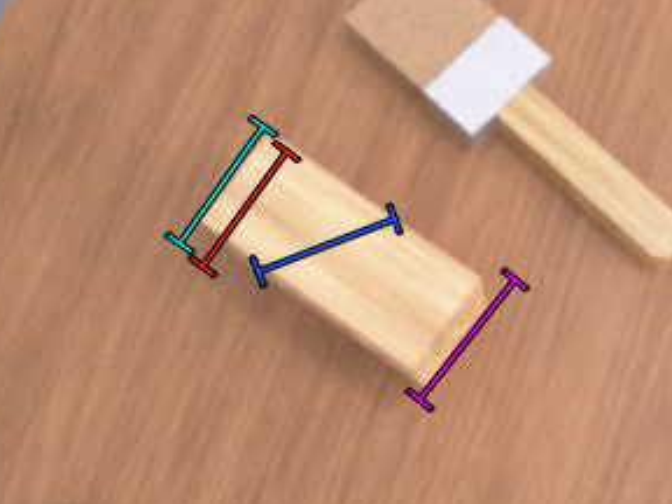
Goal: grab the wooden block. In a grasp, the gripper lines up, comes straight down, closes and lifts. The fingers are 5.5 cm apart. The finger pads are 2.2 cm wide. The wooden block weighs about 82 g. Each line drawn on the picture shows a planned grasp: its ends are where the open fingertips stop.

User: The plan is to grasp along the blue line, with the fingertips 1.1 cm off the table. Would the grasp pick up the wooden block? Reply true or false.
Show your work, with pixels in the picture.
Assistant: Open fingertips: [258, 271] and [394, 219]
Way in: a finger hits the wooden block at [215, 230].
Answer: false
